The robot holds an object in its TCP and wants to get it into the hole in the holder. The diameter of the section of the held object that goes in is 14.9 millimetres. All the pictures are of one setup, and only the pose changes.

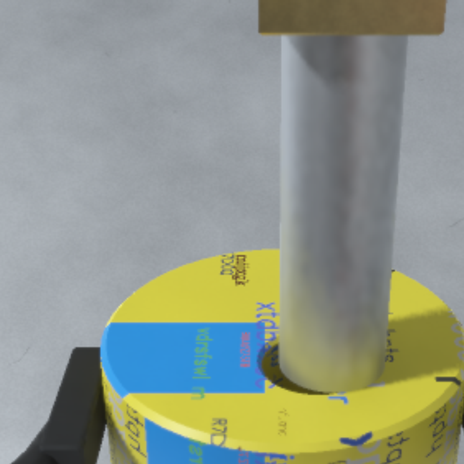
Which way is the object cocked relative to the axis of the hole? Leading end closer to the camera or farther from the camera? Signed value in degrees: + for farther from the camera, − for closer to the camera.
0
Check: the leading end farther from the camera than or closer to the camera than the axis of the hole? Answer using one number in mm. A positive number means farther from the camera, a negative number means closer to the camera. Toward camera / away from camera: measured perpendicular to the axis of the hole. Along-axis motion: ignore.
-0.5
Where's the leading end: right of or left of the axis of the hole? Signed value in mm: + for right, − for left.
2.2
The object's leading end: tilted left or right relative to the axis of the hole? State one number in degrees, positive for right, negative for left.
0
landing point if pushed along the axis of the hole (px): (331, 362)
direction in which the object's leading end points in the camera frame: [0.00, 0.82, 0.58]

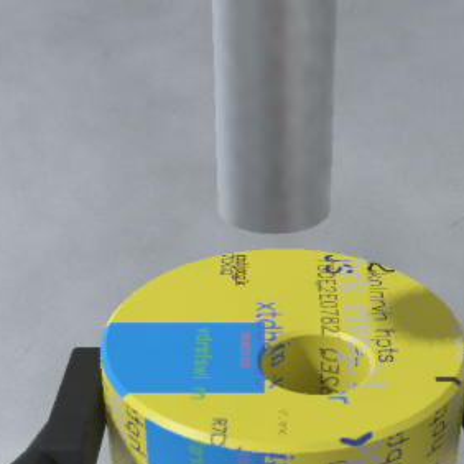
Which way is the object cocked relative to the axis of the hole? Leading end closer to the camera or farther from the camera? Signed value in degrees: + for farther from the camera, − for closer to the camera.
0
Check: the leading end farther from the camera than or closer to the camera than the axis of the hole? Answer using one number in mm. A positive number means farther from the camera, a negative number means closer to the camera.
3.1
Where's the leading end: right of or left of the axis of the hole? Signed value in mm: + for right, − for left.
-6.1
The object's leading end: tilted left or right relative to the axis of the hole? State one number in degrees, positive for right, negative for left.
0
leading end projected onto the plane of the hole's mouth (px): (273, 347)
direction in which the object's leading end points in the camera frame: [0.00, 0.81, 0.58]

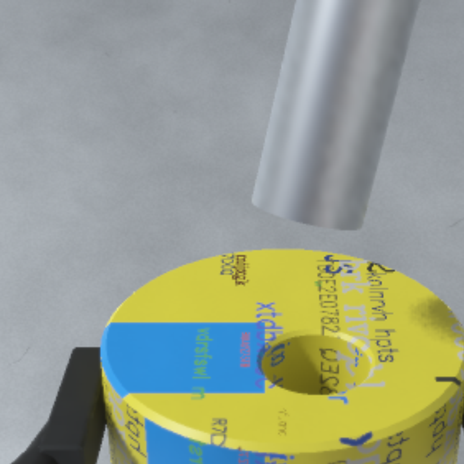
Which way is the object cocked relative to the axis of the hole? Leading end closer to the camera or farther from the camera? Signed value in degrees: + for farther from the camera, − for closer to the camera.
-17
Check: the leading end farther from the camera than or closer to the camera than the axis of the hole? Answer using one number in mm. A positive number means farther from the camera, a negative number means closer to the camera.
1.0
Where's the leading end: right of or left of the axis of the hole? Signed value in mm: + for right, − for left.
-1.8
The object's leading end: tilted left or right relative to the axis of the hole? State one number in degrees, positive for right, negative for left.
-12
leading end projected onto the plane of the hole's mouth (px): (303, 356)
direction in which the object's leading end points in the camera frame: [-0.22, 0.92, 0.32]
